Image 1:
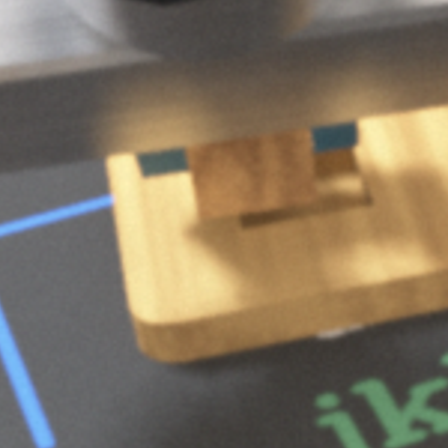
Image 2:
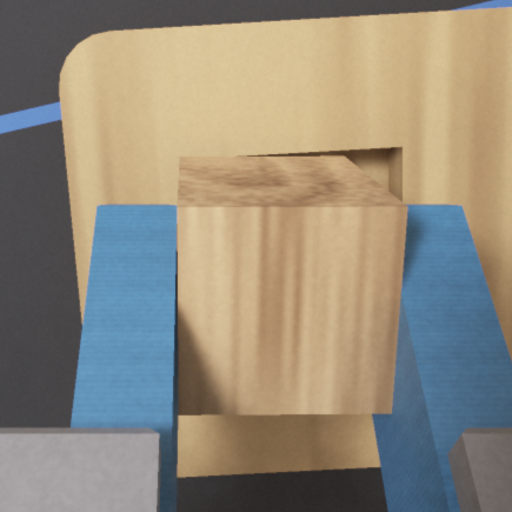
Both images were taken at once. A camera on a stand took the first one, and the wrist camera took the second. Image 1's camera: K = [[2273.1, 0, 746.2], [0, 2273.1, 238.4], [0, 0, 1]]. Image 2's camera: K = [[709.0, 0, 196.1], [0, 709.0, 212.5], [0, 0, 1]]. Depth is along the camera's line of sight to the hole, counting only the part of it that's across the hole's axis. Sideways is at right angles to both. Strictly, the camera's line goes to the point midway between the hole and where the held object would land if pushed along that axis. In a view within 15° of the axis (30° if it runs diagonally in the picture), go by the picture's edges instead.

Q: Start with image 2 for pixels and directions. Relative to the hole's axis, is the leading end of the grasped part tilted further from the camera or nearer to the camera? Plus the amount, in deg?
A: Nearer, 2 deg
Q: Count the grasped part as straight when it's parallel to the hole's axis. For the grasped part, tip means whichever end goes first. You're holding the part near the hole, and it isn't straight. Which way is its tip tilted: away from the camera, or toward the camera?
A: toward
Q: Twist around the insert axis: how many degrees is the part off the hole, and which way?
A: 3°, clockwise
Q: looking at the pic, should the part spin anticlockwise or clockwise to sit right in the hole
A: anticlockwise
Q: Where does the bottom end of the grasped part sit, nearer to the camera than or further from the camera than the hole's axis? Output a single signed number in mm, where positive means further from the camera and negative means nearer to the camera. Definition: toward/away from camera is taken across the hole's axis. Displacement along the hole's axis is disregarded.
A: -5
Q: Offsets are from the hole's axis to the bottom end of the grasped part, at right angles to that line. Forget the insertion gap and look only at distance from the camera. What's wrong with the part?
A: Too close to the camera.
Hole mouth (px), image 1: (298, 182)
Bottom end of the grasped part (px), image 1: (254, 177)
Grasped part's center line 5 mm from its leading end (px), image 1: (251, 159)
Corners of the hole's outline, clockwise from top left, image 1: (225, 160), (351, 137), (373, 204), (242, 229)
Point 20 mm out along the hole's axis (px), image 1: (286, 106)
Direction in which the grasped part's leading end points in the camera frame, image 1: [0.00, 0.80, 0.61]
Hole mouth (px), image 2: (315, 237)
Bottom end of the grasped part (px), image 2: (260, 235)
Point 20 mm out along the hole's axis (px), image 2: (338, 274)
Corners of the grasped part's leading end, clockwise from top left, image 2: (179, 156), (344, 156), (336, 310), (180, 310)
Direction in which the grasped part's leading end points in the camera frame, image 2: [-0.01, -0.25, 0.97]
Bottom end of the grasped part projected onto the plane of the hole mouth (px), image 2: (259, 232)
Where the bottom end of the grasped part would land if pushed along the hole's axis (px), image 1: (255, 186)
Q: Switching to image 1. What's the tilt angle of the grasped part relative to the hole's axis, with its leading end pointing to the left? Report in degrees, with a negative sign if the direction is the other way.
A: 1
